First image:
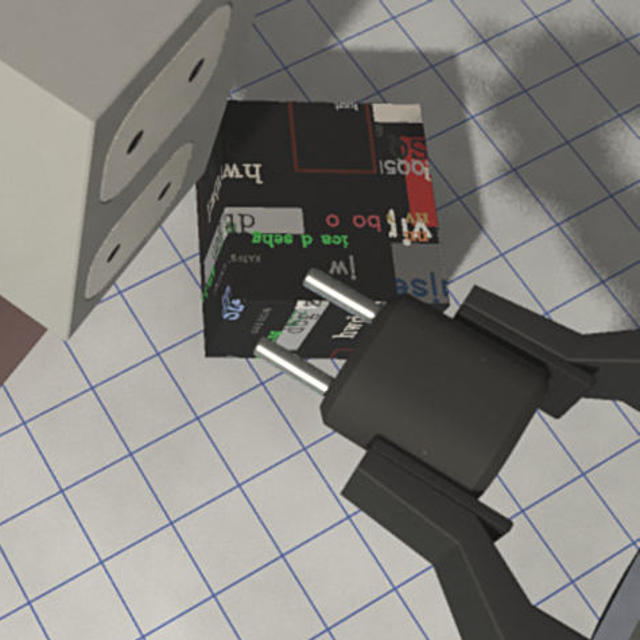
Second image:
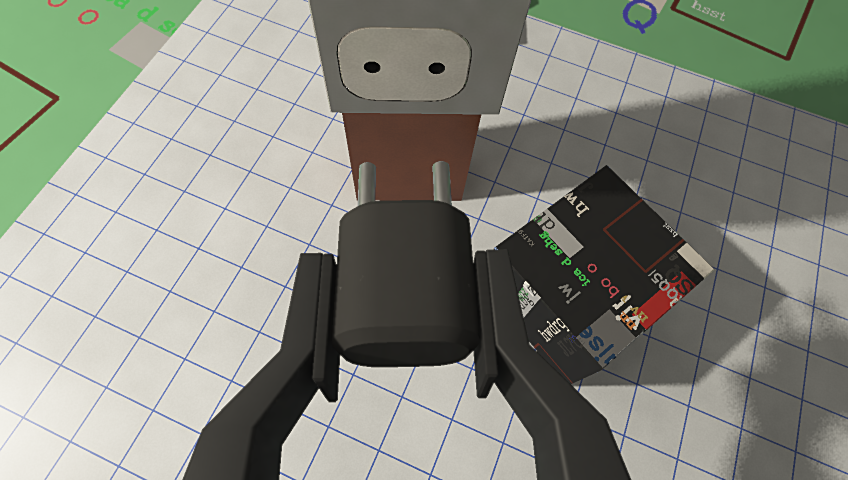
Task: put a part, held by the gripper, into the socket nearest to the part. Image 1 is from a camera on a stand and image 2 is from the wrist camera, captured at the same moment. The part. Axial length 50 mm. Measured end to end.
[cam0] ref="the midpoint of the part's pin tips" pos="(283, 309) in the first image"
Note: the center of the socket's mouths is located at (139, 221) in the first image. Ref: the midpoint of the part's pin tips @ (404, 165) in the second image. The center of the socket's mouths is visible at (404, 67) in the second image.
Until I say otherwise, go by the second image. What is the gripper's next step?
Tilt the part's tail end 7° away from the viewer, pivoting on its leading end. Shift the part 3.9 mm away from the viewer. Then push it straight in.
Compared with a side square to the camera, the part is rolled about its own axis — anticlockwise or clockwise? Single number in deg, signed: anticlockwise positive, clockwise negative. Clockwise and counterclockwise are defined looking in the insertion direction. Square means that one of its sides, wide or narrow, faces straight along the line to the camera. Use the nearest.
1
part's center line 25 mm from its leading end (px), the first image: (391, 374)
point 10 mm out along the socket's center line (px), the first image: (177, 247)
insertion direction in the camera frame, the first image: [-0.80, -0.57, 0.19]
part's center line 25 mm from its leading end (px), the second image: (405, 249)
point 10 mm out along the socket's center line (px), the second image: (404, 95)
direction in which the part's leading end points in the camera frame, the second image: [-0.03, -0.87, 0.50]
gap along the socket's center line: 35.8 mm
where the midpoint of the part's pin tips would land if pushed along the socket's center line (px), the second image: (404, 58)
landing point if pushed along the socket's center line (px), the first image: (141, 213)
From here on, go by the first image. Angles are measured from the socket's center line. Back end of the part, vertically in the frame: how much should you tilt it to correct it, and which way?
3°, down
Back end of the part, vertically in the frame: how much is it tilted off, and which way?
3°, up
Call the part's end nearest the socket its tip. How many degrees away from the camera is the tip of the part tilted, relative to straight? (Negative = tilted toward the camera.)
6°
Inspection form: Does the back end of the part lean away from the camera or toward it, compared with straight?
The back end leans 6° toward the camera.
